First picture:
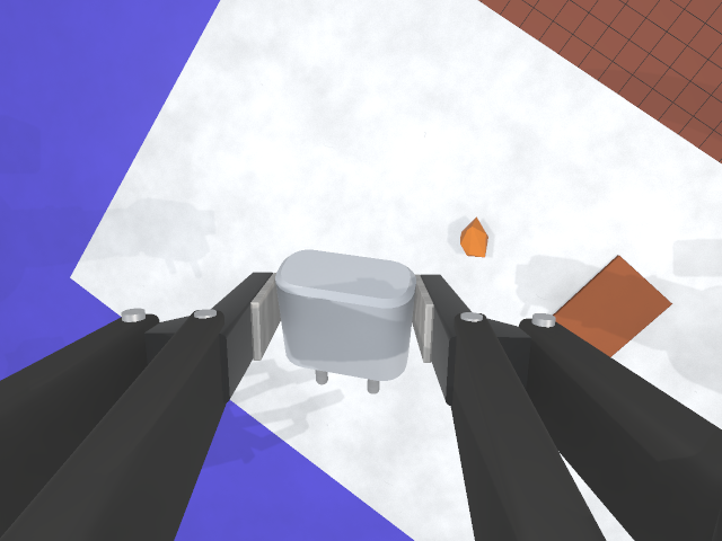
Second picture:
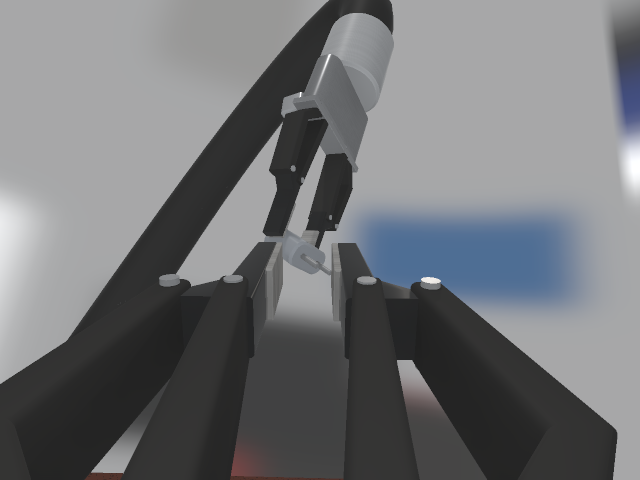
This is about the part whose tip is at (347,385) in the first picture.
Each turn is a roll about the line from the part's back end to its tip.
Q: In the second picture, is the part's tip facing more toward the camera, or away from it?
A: Toward
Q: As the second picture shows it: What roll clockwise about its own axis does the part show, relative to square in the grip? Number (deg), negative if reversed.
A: -12
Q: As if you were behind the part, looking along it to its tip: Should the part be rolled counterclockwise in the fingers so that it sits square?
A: Yes
